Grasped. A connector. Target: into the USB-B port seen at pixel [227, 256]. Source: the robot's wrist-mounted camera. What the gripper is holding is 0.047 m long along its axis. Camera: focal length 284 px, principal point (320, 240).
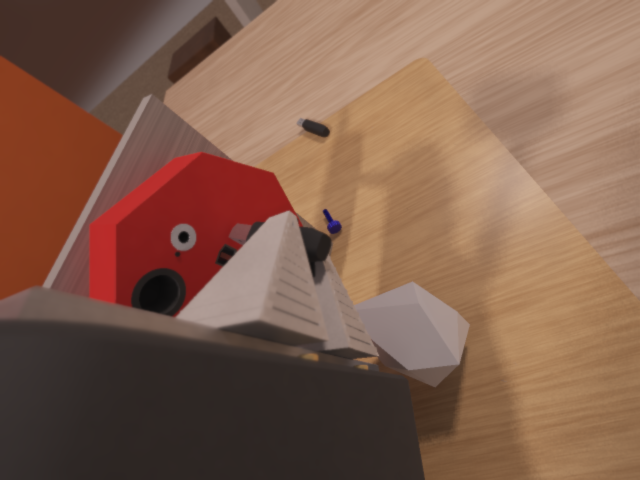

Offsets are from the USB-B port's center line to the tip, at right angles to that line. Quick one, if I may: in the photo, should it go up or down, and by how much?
Down, 10.5 mm
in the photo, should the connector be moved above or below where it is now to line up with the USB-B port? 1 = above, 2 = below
2
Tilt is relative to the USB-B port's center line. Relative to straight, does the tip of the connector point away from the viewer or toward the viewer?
away
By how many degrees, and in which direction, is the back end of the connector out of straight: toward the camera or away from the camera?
2°, toward the camera
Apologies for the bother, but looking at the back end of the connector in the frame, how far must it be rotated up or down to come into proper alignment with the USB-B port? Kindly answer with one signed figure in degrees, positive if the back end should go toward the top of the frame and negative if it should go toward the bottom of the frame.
+6°
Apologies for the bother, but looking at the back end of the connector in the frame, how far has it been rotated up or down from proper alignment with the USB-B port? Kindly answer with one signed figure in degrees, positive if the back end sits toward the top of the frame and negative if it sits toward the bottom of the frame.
-6°
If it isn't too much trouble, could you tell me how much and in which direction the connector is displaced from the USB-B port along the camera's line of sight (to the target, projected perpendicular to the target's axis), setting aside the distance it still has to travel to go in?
3.6 mm away from the camera
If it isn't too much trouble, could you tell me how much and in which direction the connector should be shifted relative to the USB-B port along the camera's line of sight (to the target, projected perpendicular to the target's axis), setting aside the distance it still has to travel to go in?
3.6 mm toward the camera
